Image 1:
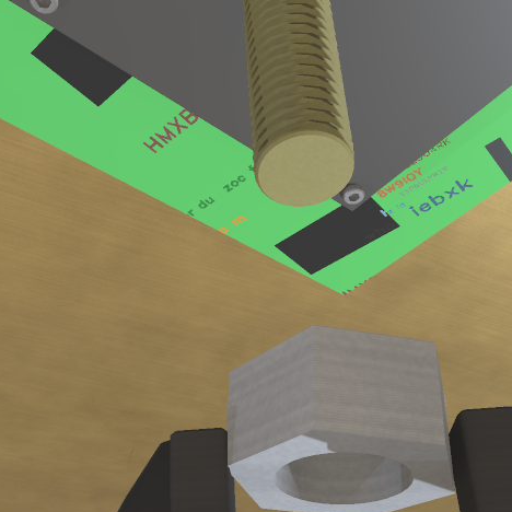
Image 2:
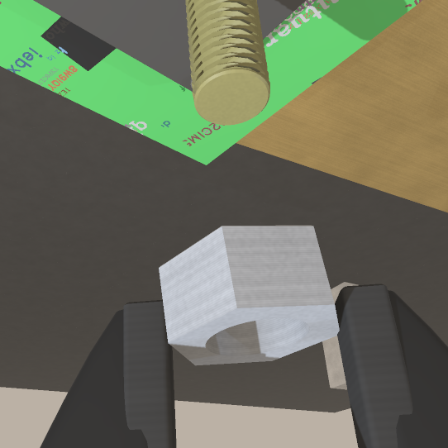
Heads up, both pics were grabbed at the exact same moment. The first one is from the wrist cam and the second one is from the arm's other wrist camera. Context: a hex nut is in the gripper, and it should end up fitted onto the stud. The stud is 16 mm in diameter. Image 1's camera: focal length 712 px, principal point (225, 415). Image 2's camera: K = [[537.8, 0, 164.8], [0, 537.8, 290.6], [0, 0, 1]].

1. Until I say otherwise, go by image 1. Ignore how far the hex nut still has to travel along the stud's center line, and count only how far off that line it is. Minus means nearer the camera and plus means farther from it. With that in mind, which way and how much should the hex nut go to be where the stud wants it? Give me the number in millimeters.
-1 mm
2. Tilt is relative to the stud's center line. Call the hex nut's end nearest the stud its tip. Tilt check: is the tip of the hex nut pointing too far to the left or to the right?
right
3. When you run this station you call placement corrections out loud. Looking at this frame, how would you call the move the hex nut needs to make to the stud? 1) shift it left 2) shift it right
1
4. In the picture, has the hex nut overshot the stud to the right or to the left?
It has overshot to the right.
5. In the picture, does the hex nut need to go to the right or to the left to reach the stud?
It needs to go to the left.
